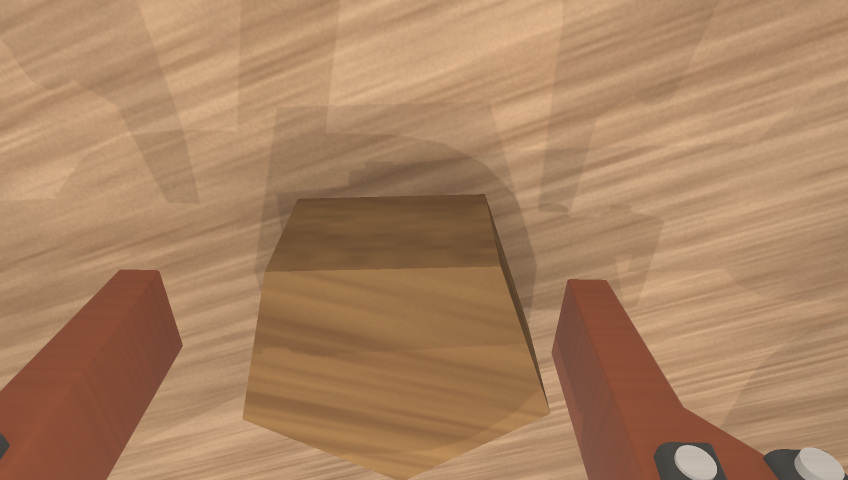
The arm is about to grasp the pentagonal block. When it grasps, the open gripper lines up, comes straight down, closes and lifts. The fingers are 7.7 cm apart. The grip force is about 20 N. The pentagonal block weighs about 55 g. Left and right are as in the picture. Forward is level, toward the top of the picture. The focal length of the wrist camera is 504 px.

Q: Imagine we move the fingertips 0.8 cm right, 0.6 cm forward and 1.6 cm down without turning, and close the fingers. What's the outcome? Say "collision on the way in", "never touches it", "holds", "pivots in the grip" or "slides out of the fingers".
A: holds

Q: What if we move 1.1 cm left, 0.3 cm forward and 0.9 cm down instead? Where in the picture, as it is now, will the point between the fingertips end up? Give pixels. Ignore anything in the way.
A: (317, 276)

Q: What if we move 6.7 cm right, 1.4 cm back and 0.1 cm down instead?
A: (681, 360)

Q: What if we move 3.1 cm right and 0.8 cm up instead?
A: (530, 343)
